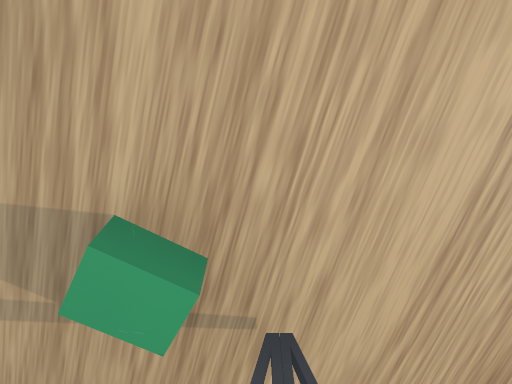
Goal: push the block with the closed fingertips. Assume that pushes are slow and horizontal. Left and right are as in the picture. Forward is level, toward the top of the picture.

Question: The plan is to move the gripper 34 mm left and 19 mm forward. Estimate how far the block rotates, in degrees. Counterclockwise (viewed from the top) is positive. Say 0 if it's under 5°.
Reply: 0
